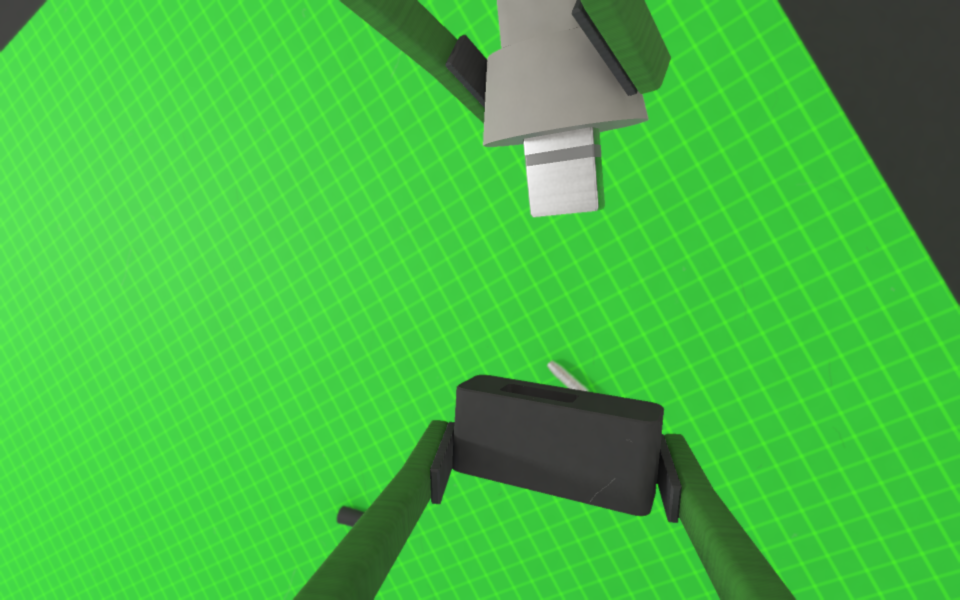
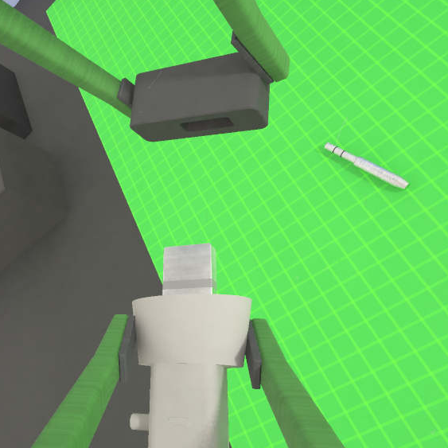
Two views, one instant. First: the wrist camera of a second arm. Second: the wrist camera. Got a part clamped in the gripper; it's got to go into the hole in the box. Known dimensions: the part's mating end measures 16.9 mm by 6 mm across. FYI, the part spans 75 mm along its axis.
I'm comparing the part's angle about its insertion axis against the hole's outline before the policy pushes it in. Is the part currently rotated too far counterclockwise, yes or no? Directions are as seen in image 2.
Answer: No.

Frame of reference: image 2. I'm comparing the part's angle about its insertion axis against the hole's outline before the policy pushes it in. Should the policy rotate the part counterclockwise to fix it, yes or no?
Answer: Yes.

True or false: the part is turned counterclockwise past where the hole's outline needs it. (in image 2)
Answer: False

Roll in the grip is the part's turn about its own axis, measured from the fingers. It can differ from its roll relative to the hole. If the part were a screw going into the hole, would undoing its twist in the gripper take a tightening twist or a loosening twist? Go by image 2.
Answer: It would take a tightening twist of 18 degrees.

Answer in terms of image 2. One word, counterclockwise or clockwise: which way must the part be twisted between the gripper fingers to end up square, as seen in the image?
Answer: clockwise

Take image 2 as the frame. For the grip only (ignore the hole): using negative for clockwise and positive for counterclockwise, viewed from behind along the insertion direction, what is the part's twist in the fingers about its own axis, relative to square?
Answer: 18°

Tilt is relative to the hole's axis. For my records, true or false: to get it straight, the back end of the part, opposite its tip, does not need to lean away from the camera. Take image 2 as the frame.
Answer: False

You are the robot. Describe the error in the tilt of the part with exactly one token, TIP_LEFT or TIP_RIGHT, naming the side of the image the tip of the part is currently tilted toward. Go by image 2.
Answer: TIP_LEFT

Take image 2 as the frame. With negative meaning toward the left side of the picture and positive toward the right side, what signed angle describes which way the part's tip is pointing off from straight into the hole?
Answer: -5°

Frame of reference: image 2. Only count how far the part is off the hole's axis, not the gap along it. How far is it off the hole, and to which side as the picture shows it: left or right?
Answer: 2.3 mm to the left

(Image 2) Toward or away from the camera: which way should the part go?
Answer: Toward the camera

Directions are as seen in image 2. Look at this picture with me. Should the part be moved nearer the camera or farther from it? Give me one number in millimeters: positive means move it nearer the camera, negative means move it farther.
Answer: +3.0 mm
